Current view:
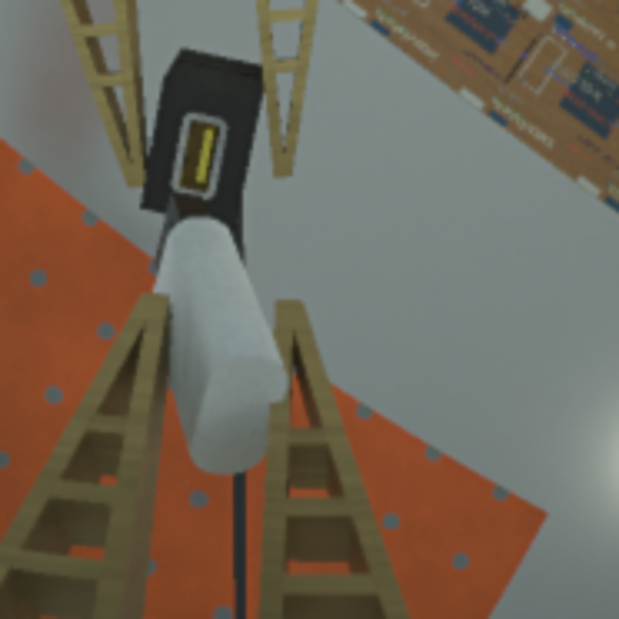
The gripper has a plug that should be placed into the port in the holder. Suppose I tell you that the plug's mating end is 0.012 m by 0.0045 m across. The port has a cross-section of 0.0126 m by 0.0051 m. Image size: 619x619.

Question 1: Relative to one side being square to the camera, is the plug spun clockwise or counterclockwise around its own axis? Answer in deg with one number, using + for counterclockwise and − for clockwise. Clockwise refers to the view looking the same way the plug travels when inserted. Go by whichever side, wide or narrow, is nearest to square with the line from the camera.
-26.9

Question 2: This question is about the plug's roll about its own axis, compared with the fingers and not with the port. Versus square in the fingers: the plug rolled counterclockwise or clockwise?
clockwise

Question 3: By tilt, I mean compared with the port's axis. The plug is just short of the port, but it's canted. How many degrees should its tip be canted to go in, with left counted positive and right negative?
-16.6°

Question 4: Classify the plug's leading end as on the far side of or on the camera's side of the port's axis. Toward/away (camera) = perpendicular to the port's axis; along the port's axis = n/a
far side

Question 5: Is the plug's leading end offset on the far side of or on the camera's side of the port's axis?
far side

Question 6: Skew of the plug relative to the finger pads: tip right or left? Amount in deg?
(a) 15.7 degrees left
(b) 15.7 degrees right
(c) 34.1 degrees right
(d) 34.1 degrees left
a

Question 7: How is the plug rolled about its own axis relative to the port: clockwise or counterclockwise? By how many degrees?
clockwise, 3.1 degrees

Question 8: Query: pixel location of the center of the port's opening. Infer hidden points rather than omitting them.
[199, 156]

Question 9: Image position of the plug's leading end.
[177, 228]

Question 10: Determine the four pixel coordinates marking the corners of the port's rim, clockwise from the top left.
[190, 118], [220, 125], [207, 193], [177, 186]

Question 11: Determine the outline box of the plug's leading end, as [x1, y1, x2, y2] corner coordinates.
[153, 190, 202, 265]

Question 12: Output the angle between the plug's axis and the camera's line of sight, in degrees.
29.8 degrees

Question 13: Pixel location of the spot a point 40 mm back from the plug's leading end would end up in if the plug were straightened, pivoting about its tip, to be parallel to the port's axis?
[128, 372]

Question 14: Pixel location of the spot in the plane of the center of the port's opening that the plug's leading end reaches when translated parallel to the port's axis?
[199, 165]

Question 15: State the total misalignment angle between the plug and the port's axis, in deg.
16.6 degrees
